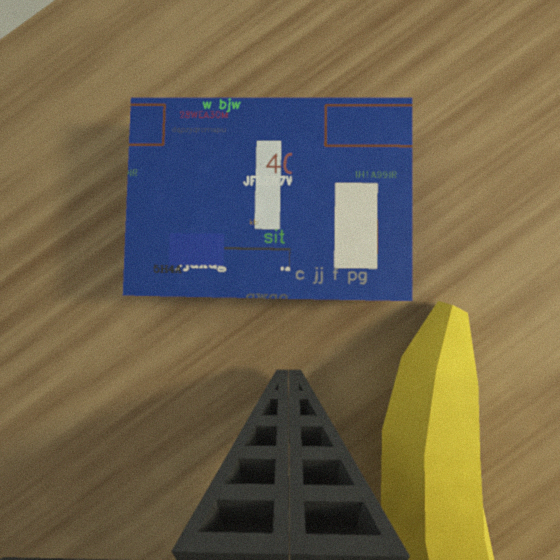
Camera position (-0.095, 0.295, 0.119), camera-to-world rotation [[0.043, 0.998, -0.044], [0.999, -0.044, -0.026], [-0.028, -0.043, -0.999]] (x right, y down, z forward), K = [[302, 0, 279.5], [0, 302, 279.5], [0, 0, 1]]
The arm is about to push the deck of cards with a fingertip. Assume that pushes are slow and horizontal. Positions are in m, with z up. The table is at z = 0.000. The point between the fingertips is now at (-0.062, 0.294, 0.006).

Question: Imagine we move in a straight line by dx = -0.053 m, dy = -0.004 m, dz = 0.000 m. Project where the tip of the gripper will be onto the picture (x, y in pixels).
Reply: (271, 238)

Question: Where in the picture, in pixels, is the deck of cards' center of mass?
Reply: (269, 204)

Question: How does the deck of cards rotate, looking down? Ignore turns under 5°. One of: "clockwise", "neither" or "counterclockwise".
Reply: neither

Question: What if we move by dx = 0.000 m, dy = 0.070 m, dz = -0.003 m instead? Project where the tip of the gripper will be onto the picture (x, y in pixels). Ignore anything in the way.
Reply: (475, 372)

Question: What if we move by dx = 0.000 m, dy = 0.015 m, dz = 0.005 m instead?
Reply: (331, 384)
